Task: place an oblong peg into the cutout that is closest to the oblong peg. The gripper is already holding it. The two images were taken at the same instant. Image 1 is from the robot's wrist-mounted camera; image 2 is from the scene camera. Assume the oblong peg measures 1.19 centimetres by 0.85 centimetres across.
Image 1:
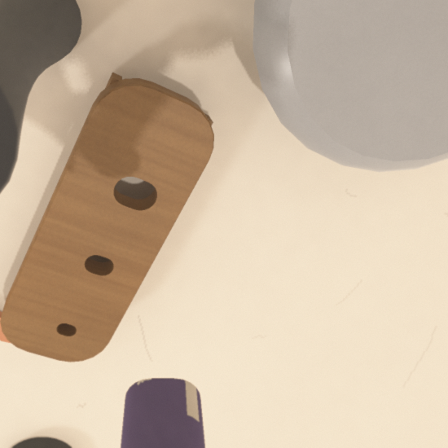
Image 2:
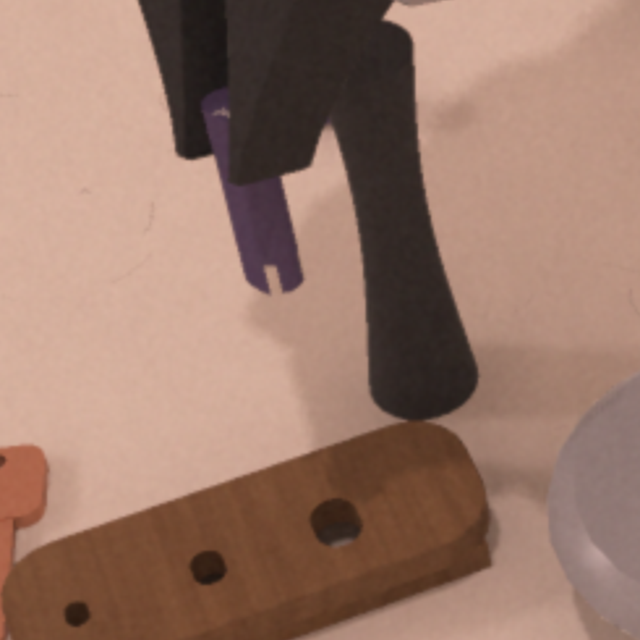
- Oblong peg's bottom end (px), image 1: [162, 399]
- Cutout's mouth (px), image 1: [135, 193]
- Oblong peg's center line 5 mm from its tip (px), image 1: [162, 427]
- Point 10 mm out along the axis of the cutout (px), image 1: [137, 210]
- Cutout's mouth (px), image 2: [336, 522]
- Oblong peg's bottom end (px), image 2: [274, 277]
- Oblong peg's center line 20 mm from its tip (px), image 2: [252, 187]
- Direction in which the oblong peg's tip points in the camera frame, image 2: [0.08, 0.79, 0.60]
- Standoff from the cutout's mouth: 69.1 mm
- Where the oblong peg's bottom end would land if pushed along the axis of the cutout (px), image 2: [333, 527]
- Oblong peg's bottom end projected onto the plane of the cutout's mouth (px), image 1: [137, 197]

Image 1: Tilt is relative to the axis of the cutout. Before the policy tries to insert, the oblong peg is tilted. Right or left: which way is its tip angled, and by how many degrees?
Right, 5.7 degrees

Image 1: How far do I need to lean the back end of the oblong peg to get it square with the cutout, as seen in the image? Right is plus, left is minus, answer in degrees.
5.7°

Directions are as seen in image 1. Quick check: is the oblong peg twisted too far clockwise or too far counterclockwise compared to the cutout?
counterclockwise

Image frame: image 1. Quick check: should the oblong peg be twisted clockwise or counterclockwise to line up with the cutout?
clockwise

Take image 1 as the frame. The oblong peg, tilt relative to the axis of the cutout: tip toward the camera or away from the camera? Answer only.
Away

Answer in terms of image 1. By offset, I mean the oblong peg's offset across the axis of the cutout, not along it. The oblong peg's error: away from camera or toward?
Away from the camera.

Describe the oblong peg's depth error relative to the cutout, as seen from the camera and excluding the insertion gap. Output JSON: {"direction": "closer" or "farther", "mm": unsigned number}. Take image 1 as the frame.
{"direction": "farther", "mm": 1.2}

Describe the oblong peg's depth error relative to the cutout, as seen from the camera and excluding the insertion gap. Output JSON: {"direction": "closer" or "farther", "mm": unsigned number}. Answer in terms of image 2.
{"direction": "closer", "mm": 1.2}

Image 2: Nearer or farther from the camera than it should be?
nearer

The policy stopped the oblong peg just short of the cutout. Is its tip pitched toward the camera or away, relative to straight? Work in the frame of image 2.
Its tip is pitched toward the camera.

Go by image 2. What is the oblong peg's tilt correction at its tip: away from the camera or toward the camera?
The tip needs 7.0° away from the camera.
